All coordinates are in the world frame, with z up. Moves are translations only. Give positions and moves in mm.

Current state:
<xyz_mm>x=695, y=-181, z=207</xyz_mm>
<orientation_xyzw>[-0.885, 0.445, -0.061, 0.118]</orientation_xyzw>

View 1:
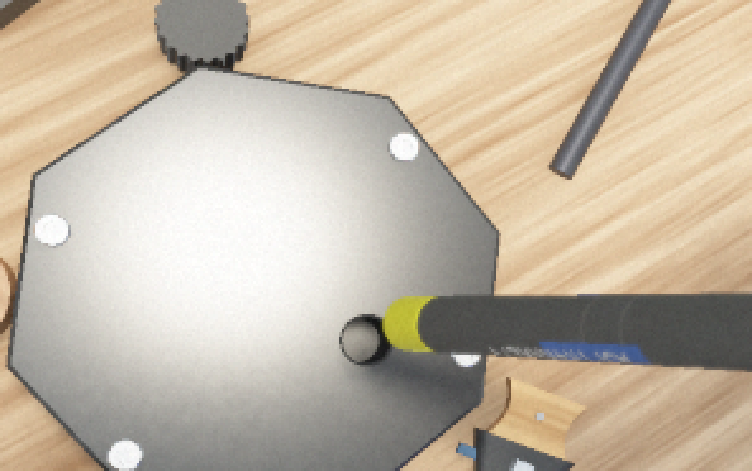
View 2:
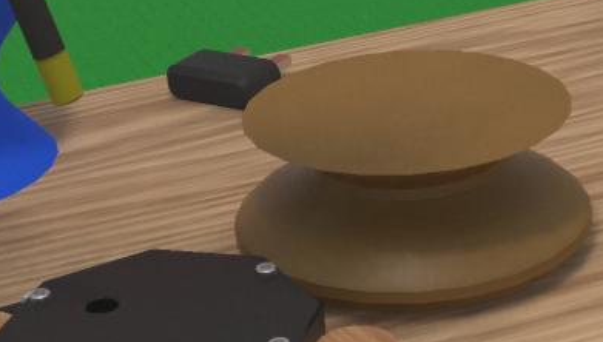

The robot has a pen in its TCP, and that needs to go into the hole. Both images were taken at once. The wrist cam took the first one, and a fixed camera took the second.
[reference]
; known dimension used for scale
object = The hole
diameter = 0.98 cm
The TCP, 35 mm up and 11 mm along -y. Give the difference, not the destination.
x=0, y=-11, z=35
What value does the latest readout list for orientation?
[-0.885, 0.445, -0.061, 0.118]
